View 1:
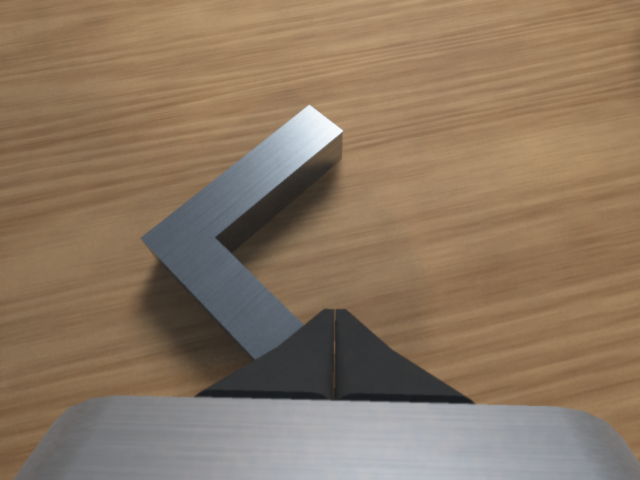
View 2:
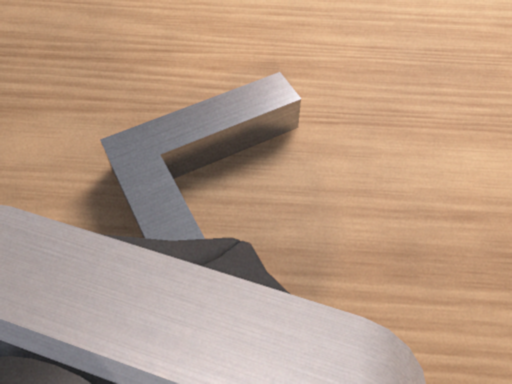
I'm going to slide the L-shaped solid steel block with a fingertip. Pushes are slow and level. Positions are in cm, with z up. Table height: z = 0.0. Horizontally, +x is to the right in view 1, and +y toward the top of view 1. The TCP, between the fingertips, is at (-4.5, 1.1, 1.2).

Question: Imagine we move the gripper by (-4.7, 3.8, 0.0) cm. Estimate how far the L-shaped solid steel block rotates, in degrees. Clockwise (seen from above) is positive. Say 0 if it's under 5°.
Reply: 39

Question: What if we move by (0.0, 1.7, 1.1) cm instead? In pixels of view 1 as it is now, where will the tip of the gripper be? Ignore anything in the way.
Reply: (334, 249)

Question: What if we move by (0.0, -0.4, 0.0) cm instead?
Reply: (335, 326)

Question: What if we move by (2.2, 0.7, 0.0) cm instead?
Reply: (406, 291)

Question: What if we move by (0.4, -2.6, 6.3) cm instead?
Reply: (359, 346)
